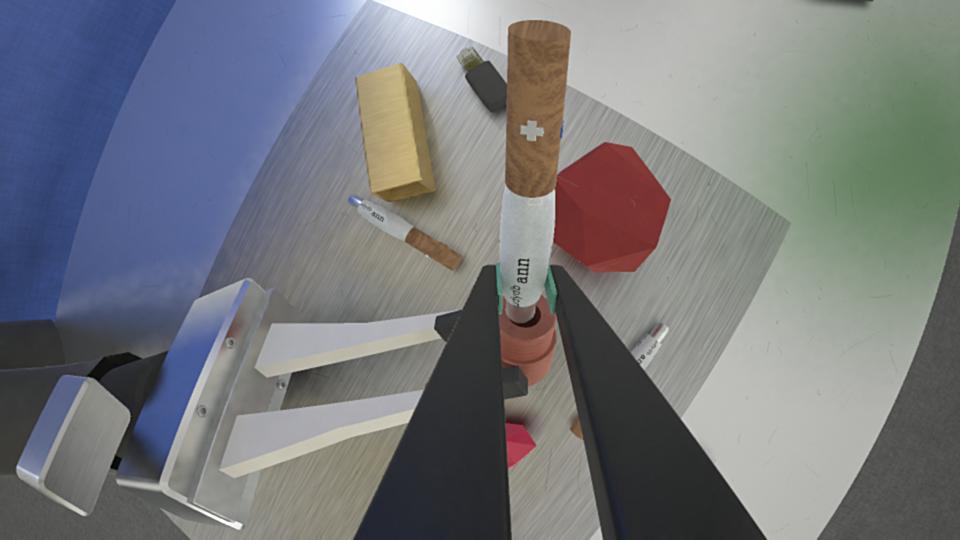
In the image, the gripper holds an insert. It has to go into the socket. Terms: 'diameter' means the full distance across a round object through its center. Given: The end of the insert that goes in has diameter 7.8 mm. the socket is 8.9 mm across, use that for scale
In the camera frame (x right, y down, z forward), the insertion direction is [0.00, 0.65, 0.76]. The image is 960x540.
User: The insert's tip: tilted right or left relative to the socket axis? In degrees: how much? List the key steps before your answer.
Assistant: Tip at (520, 313)
50 mm back along its center line: (532, 158)
If it were straight, that would be at (536, 159)
The difference has a component of 4.9 px left
At about 5.22 px/mm, that's 4.9 / 5.22 = 0.9 mm
Its back end leans asin(0.9 / 50) = 1° that way, so its tip points right
Answer: 1° right
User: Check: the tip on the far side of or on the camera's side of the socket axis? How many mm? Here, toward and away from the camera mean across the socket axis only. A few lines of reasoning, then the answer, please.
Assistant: Tip at (520, 313), socket at (524, 314)
Gap along the axis ≈ 0.9 mm
Pushed straight in, it lands at (519, 315)
Its miss has a component of 1.4 px towards the camera
Scale that way ≈ 3.01 px/mm
Offset = 1.4 / 3.01 = 0.5 mm
Answer: 0.5 mm to the camera's side
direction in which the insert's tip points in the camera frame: [0.02, 0.65, 0.76]
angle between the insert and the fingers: 70°
